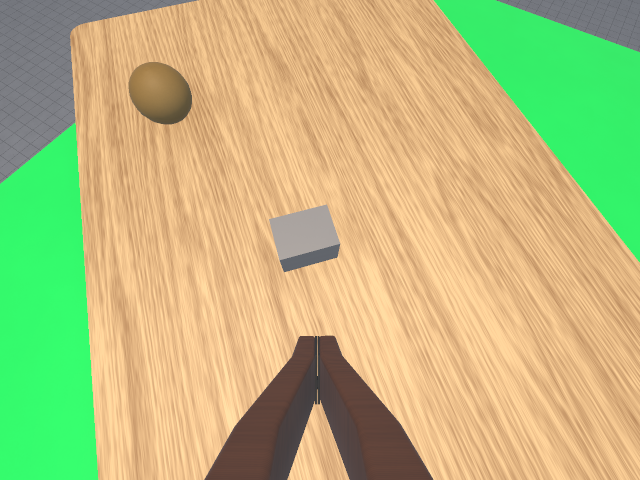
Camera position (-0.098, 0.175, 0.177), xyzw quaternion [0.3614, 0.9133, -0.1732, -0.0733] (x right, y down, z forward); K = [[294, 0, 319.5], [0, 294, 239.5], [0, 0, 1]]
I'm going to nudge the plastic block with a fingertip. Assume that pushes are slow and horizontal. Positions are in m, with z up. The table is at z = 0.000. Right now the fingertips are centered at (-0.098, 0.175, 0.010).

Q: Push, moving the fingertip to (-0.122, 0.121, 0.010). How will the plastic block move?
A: It slides, and turns clockwise by about 35° (seen from above).
